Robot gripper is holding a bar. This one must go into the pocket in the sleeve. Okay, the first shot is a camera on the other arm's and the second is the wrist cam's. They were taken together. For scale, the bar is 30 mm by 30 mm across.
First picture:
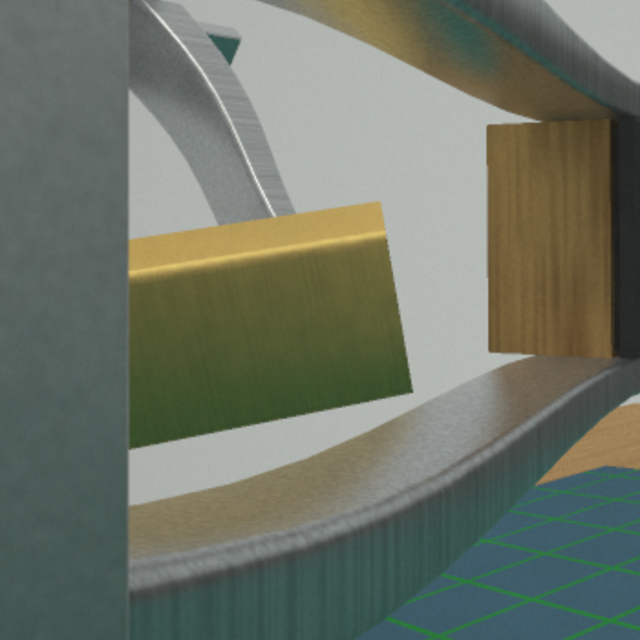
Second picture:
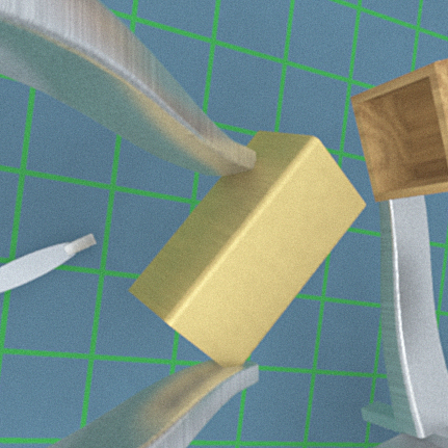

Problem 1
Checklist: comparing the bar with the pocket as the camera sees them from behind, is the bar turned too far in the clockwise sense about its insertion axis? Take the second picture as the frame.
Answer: Yes

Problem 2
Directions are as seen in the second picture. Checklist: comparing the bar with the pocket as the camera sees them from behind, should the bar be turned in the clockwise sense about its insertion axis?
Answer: No

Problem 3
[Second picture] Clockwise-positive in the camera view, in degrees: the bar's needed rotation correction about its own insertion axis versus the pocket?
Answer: -15°

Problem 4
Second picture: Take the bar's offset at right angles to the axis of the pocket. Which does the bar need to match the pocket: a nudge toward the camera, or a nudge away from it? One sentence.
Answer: It needs a nudge toward the camera.

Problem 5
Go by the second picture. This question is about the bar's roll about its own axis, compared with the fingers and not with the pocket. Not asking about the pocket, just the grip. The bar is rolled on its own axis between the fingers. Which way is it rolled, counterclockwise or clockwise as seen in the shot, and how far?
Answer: Clockwise, 24°

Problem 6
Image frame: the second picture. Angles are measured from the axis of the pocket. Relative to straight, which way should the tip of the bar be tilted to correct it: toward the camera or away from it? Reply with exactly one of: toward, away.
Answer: away

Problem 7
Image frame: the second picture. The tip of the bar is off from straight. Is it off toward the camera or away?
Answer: toward

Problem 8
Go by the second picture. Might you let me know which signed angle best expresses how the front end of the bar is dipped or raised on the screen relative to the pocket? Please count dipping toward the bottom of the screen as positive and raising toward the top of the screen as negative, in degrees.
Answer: -33°

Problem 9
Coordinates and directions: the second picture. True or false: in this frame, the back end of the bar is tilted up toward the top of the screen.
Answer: False
